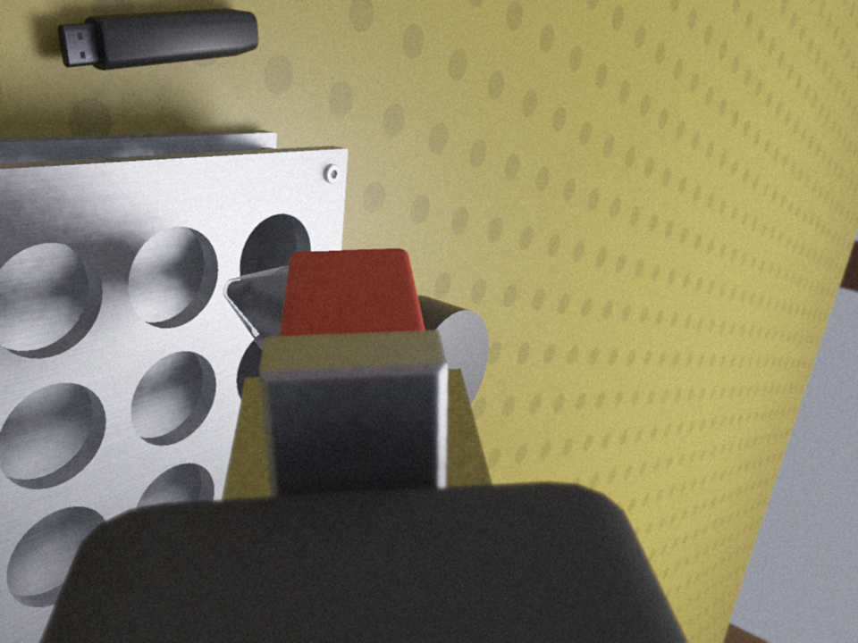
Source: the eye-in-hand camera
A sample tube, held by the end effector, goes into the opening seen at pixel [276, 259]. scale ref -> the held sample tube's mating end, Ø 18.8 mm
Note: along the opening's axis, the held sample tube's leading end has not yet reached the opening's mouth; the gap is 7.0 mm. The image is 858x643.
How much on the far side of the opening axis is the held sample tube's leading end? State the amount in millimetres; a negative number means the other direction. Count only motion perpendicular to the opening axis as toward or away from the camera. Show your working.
Tip at (231,288), opening at (276,259)
Gap along the axis ≈ 7.0 mm
Pushed straight in, it lands at (210,280)
Its miss has a component of 54.4 px towards the camera
Scale that way ≈ 3.39 px/mm
Offset = 54.4 / 3.39 = 16.0 mm
Answer: -16.0
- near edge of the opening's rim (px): (243,246)
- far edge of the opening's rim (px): (307,272)
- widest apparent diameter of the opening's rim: 94 px
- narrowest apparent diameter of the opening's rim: 69 px
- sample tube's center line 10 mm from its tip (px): (263,301)
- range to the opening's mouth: 19.8 cm
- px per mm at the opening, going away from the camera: 3.2
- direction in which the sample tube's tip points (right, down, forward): [-0.79, -0.27, 0.55]
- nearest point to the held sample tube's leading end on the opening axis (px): (297,267)
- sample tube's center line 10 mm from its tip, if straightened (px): (262,301)
